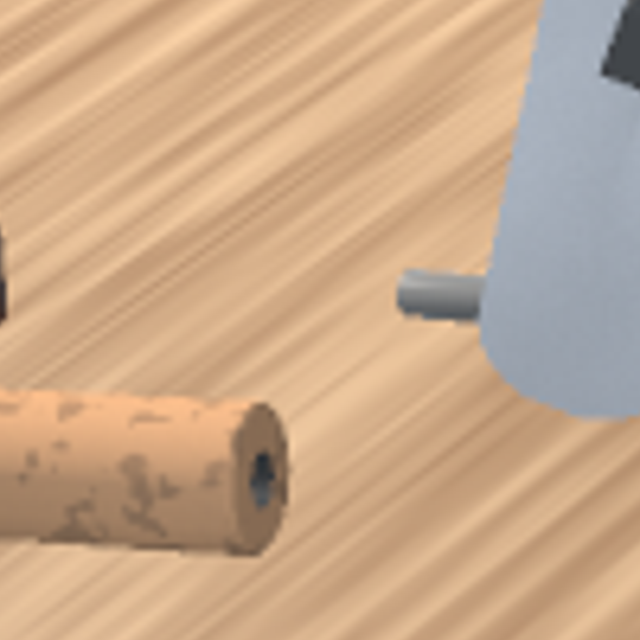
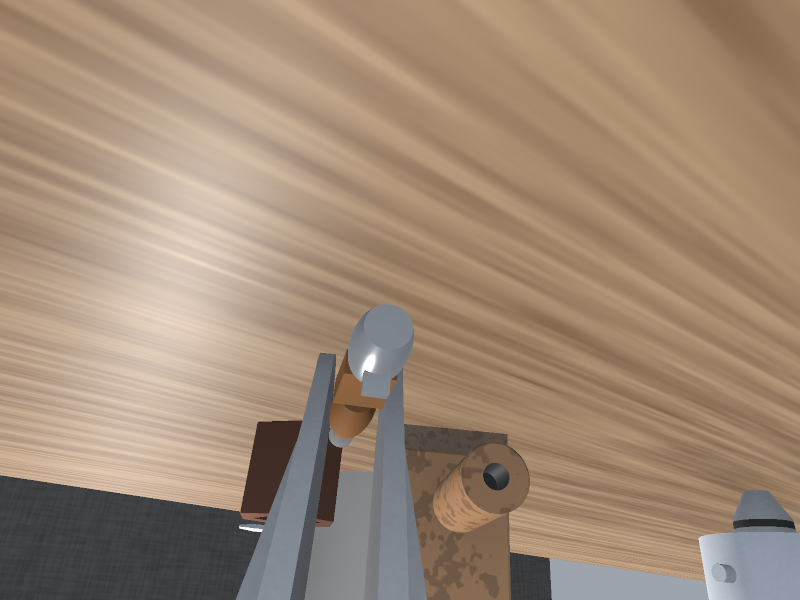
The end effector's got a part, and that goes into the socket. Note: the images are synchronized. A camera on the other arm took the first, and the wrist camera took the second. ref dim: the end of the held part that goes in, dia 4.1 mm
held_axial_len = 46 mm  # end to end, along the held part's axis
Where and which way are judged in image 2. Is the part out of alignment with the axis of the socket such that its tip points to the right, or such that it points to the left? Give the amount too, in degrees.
Left, 5°
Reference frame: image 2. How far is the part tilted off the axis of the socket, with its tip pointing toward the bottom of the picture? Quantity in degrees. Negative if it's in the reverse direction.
-1
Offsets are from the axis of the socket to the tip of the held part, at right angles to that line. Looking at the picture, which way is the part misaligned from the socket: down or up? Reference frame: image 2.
Up
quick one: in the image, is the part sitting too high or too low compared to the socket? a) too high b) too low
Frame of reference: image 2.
a
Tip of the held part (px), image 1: (406, 292)
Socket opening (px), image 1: (262, 479)
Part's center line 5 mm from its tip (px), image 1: (459, 298)
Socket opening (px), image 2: (496, 476)
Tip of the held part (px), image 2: (340, 435)
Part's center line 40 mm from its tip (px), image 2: (379, 347)
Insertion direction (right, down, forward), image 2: [-0.10, 0.47, 0.88]
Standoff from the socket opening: 3 mm
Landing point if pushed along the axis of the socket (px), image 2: (340, 440)
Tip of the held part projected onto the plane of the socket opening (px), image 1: (372, 291)
